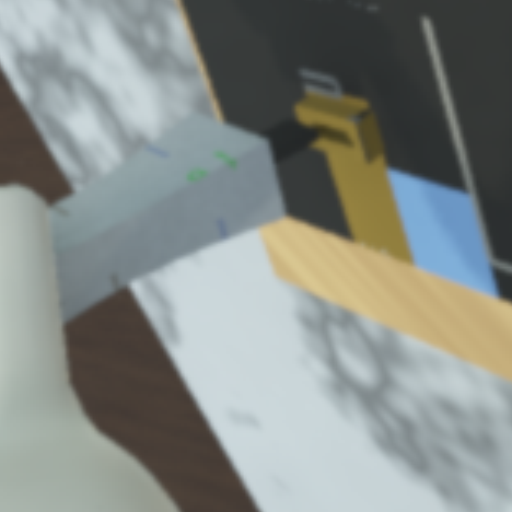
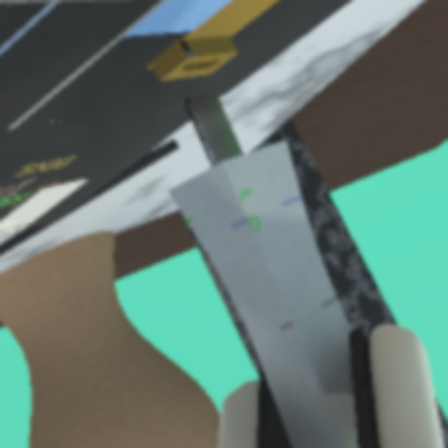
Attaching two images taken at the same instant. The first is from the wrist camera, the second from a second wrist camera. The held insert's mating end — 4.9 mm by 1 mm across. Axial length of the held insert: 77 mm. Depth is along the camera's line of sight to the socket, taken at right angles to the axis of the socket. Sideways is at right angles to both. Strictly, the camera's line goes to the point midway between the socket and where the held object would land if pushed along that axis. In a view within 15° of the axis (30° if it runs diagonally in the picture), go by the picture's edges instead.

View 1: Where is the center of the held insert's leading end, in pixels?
(304, 127)

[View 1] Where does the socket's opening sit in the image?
(331, 134)

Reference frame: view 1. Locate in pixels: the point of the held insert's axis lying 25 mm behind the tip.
(64, 258)

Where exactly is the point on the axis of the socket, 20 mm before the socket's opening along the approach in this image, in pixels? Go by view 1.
(162, 260)

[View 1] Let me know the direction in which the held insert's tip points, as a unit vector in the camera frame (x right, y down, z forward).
[0.81, -0.42, 0.42]

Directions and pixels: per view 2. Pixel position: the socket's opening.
(199, 66)

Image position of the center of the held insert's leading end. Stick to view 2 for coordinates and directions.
(198, 96)

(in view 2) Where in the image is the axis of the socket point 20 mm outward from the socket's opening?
(292, 252)

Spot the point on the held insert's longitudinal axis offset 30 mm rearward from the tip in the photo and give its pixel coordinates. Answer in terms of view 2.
(325, 388)

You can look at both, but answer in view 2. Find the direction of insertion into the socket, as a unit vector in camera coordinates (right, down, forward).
[-0.45, -0.84, 0.29]

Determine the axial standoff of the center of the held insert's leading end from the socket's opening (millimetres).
2.3 mm

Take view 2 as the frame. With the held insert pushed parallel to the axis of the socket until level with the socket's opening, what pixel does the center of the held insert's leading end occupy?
(188, 76)

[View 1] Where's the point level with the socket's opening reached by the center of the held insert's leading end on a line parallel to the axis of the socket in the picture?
(322, 113)

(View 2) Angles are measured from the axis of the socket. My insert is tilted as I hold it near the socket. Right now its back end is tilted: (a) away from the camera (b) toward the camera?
a

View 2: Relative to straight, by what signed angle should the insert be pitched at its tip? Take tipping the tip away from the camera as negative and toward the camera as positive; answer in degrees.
-6°

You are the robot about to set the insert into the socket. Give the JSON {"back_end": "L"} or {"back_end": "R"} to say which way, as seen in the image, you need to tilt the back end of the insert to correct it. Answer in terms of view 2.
{"back_end": "R"}

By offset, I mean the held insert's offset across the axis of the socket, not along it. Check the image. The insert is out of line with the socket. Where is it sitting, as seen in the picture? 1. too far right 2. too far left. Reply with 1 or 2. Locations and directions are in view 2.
2

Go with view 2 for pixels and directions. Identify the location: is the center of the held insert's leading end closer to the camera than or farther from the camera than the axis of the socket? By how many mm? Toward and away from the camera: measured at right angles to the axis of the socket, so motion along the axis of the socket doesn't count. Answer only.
Farther, 1.5 mm

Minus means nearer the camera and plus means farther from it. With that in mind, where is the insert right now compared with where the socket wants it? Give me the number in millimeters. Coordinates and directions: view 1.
-0.8 mm

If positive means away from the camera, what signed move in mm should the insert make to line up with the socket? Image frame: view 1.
+0.8 mm
